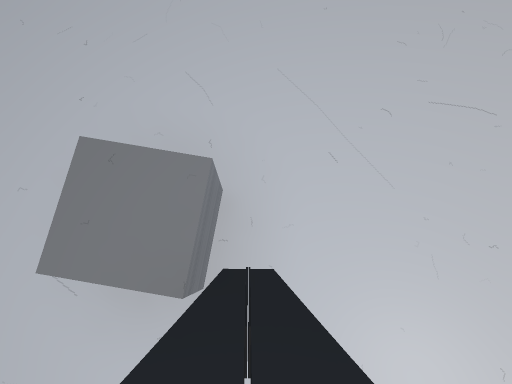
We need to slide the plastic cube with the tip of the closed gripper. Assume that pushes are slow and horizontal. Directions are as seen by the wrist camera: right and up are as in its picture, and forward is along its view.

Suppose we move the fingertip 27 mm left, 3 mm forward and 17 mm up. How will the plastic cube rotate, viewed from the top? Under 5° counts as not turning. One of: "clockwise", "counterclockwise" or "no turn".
no turn

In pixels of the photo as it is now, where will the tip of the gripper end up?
(169, 235)

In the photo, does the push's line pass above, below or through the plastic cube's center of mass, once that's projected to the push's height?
Through it
